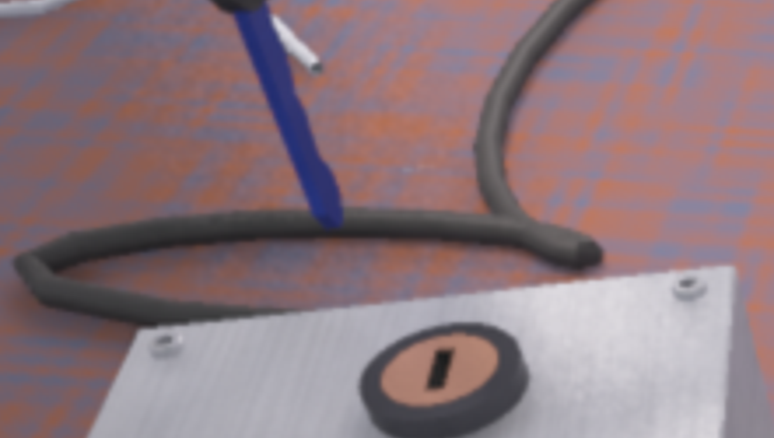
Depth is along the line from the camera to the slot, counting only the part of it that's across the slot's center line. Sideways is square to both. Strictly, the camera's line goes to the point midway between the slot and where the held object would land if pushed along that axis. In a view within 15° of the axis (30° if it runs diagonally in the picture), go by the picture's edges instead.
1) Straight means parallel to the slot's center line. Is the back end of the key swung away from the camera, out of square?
Yes

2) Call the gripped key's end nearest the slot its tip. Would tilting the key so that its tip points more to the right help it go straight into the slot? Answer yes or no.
yes

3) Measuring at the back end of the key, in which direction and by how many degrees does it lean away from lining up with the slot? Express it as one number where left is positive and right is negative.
-2°

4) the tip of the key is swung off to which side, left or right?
left

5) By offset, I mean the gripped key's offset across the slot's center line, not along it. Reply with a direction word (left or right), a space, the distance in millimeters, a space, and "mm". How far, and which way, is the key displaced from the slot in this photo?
left 4.8 mm

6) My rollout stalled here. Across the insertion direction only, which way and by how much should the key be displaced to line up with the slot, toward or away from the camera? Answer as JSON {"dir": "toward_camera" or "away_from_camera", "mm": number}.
{"dir": "toward_camera", "mm": 36.2}

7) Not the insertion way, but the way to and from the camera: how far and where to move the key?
36.2 mm closer to the camera
